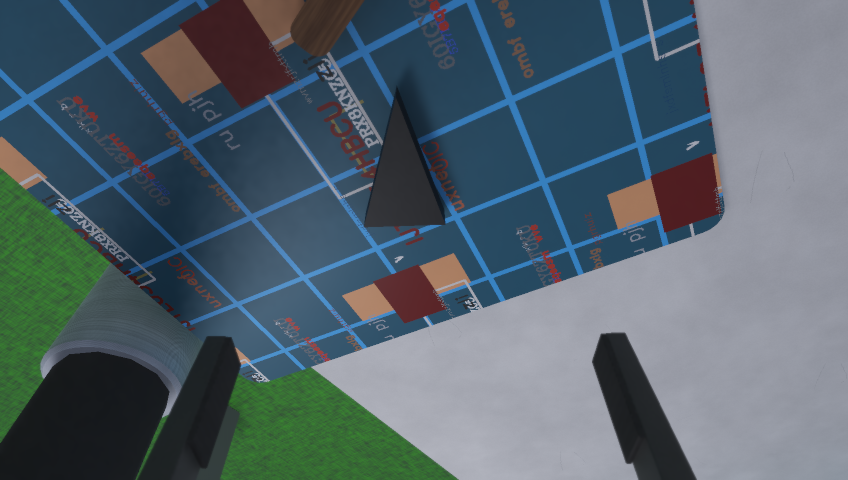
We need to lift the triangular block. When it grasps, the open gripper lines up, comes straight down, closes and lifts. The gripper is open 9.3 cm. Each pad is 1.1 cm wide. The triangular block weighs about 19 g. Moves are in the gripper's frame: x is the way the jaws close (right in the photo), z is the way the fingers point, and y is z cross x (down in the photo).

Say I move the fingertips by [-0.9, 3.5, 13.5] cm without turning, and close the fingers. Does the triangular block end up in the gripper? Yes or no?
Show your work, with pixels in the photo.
Open fingertips: [308, 184] and [490, 183]
Their height above the table: 0.9 cm
Way in: clear.
The fingers overlap it by 0.4 cm from their tips.
Width at the pads: 3.1 cm
Once gripped, the pads press on it about 15° from head-on.
Weight: about 19 g
Center of mass: [402, 180], 0.1 cm horizontally from the middle of where it's gripped
The pads can hold that.
Answer: Yes

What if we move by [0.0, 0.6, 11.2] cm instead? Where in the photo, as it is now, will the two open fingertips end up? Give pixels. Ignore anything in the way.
[310, 158] and [522, 157]

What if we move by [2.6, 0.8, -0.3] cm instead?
[337, 378] and [689, 374]

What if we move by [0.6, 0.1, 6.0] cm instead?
[300, 218] and [564, 216]

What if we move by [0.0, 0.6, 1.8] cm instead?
[258, 316] and [574, 313]
